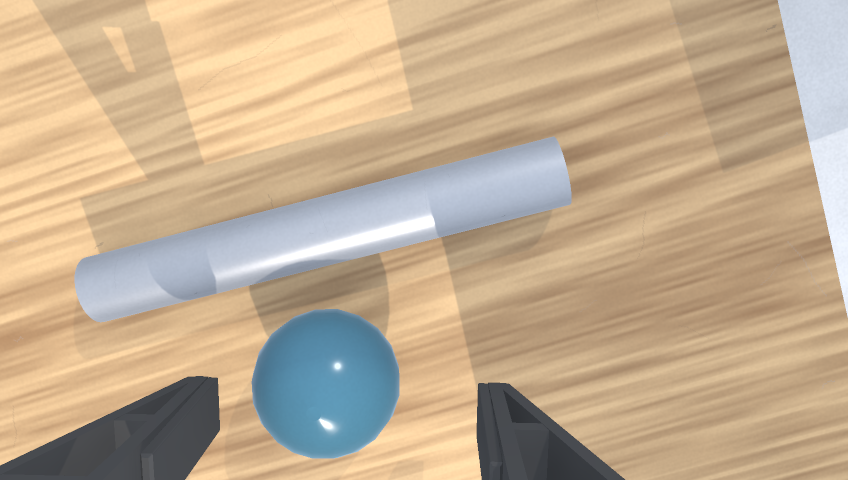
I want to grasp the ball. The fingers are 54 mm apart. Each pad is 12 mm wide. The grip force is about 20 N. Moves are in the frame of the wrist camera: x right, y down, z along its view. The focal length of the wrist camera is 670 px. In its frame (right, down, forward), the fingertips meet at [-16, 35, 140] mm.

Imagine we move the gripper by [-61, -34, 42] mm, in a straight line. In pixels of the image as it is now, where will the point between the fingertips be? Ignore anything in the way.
[141, 243]

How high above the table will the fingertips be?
-16 mm

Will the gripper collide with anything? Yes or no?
Yes

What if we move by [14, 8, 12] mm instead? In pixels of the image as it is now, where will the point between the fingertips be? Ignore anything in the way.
[413, 427]
